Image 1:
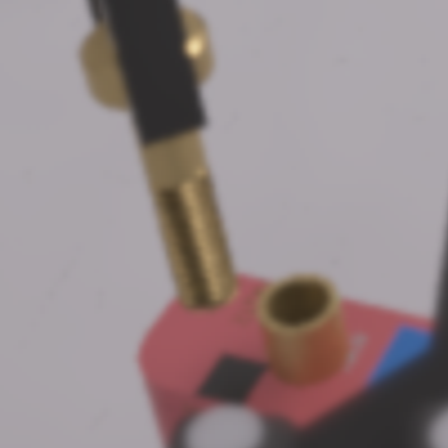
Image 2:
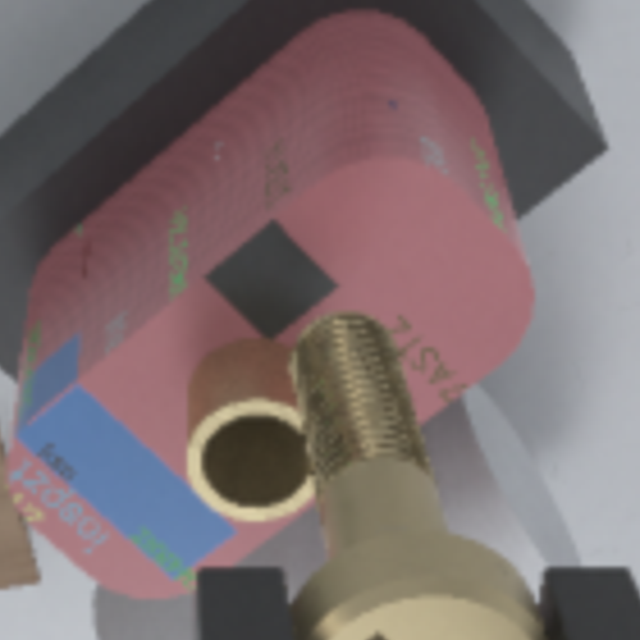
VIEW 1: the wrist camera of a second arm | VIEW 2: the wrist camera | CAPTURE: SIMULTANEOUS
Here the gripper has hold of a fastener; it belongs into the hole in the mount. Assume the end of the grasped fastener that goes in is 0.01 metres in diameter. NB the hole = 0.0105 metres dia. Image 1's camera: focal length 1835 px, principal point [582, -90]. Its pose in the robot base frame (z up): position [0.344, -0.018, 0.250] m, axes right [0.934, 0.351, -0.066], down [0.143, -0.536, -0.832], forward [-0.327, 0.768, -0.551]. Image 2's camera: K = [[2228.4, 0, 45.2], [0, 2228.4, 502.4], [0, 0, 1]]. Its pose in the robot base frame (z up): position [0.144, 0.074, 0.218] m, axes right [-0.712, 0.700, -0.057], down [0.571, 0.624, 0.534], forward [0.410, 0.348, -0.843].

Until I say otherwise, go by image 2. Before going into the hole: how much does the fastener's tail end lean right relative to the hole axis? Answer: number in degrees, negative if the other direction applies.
3
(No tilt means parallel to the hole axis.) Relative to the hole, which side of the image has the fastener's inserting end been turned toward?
Left
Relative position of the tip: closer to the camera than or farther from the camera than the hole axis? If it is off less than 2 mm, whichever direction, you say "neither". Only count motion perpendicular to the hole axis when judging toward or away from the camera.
Closer
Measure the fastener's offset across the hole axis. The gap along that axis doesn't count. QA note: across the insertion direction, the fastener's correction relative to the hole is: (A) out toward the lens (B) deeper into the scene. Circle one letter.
B
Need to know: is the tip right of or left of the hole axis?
Right
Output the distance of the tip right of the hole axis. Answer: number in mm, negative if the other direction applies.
8.7
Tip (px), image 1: [208, 292]
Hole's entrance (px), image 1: [298, 302]
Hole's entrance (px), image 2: [256, 461]
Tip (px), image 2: [343, 356]
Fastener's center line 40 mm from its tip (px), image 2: [403, 610]
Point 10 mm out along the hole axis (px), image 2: [259, 518]
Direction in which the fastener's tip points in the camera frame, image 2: [0.00, -0.53, 0.85]
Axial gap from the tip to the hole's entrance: 1.9 mm
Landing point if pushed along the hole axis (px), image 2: [342, 346]
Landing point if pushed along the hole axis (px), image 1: [210, 301]
